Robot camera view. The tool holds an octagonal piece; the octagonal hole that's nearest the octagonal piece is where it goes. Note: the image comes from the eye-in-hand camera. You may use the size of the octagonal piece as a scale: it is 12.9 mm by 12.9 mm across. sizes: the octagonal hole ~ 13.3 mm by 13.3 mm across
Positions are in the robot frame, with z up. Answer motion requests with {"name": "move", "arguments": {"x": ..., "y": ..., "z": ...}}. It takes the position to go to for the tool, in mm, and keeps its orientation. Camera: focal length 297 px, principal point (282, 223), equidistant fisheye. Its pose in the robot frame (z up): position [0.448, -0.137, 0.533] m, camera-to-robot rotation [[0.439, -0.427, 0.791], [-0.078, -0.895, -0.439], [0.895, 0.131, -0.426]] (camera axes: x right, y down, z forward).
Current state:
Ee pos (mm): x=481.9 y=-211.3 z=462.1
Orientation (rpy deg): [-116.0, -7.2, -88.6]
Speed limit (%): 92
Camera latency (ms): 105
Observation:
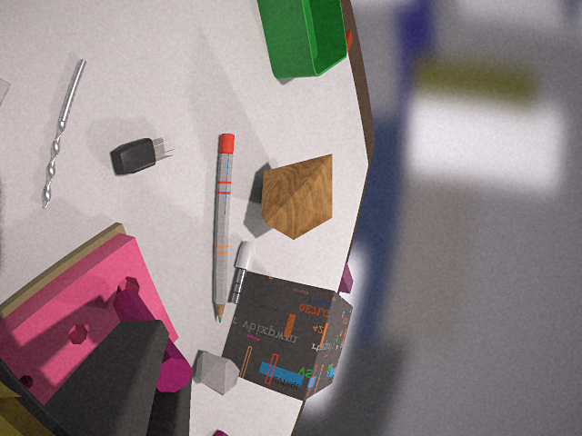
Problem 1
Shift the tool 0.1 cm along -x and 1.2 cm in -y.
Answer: {"name": "move", "arguments": {"x": 480.9, "y": -223.3, "z": 462.1}}
